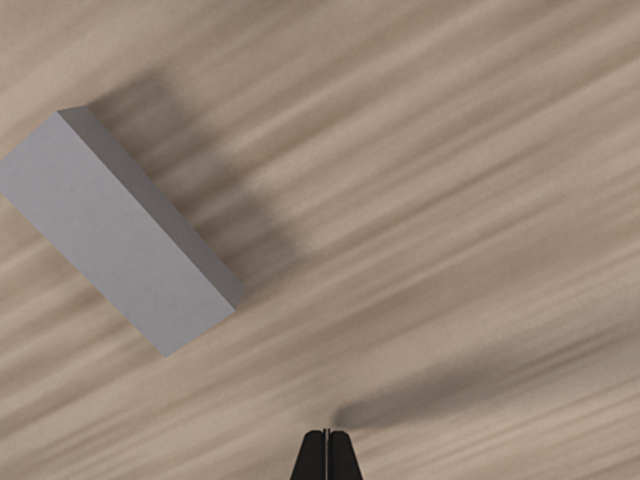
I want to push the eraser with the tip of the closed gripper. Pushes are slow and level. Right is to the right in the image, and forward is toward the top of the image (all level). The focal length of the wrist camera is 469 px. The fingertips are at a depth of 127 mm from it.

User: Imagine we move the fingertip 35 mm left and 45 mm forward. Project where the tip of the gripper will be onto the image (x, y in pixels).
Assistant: [182, 288]

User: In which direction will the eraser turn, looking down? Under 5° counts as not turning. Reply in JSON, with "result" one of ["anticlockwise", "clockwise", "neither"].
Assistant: {"result": "neither"}
